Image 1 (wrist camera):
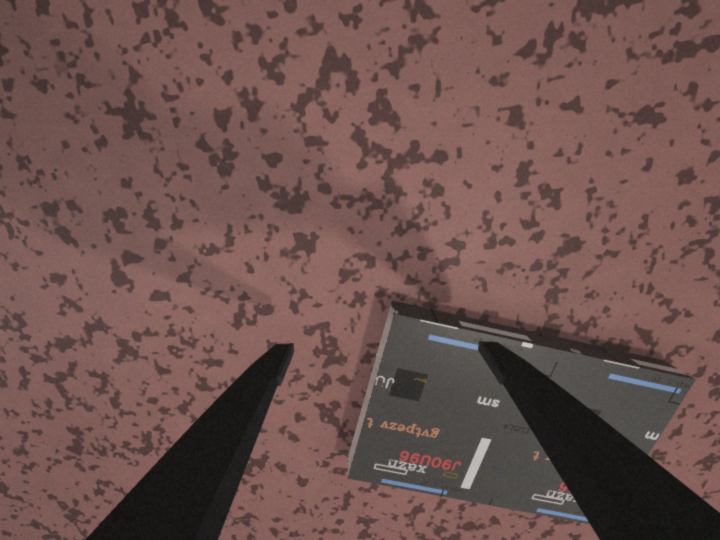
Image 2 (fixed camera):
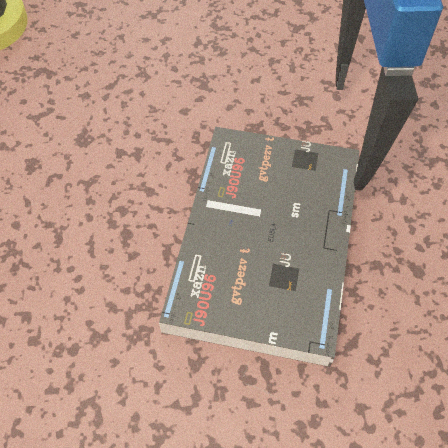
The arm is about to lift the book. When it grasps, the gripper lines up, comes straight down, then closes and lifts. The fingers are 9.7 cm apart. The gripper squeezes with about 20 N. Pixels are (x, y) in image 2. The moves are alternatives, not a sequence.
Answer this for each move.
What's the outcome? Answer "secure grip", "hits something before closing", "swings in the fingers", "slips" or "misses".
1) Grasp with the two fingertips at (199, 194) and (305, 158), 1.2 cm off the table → hits something before closing
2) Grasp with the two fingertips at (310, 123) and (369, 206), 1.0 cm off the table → slips
